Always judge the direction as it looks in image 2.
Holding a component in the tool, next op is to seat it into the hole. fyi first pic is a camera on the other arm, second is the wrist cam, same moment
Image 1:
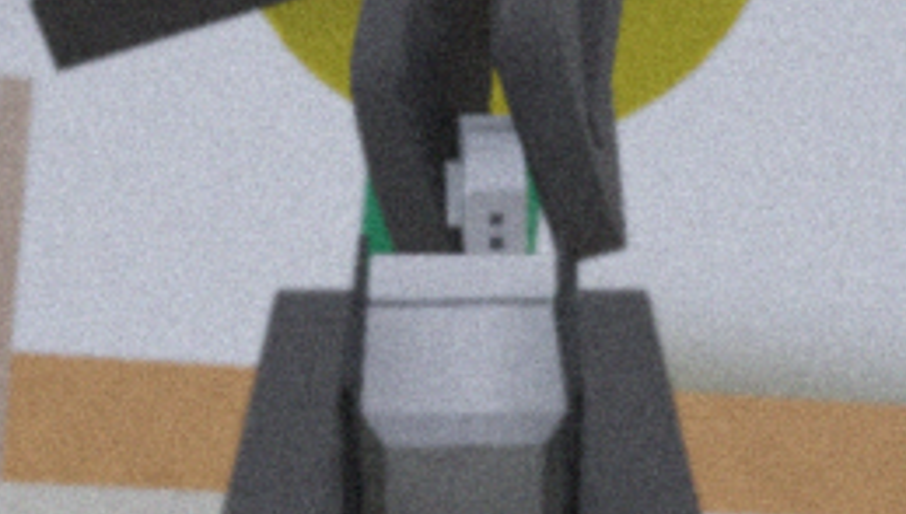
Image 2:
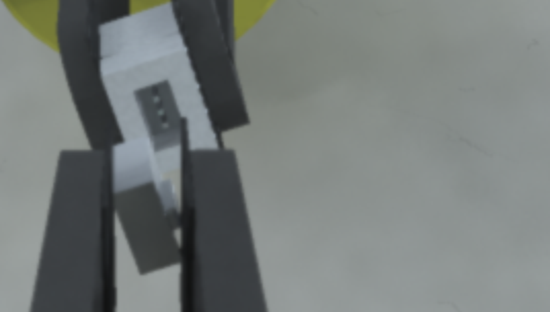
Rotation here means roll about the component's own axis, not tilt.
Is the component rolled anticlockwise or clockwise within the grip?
anticlockwise
